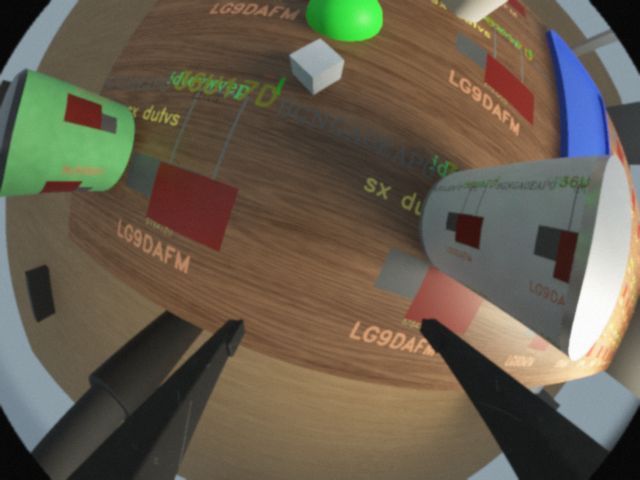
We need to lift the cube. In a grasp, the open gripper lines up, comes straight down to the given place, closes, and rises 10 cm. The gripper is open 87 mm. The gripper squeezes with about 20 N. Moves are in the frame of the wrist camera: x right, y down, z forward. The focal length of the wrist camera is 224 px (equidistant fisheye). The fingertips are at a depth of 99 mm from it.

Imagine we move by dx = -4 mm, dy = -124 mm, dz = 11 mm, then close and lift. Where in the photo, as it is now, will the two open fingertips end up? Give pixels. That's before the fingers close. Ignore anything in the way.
[250, 98] and [398, 103]

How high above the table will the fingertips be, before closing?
11 mm

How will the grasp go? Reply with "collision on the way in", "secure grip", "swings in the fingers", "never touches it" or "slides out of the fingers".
never touches it

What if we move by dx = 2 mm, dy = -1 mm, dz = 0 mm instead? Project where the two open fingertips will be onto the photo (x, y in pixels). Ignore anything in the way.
[248, 323] and [423, 322]

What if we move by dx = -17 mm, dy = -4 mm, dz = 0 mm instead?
[213, 315] and [390, 320]
